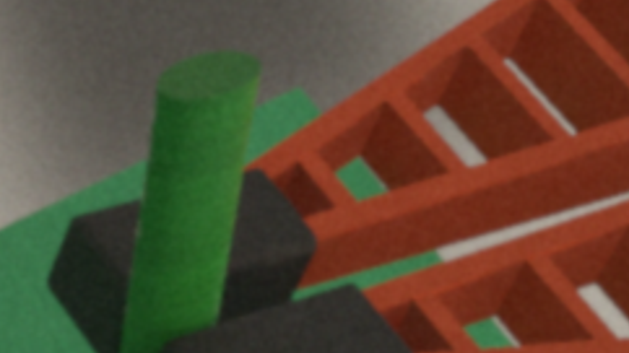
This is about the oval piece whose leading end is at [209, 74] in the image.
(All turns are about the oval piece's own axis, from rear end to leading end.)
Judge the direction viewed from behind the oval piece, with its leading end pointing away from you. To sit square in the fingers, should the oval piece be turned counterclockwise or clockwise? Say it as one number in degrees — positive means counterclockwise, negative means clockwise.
-10
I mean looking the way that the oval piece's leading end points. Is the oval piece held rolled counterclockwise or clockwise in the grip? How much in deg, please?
counterclockwise, 10 deg
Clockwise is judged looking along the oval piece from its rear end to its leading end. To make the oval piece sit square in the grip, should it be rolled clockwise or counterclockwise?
clockwise
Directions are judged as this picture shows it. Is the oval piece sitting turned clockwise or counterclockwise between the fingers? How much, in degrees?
clockwise, 10 deg
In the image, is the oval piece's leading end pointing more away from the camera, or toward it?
toward
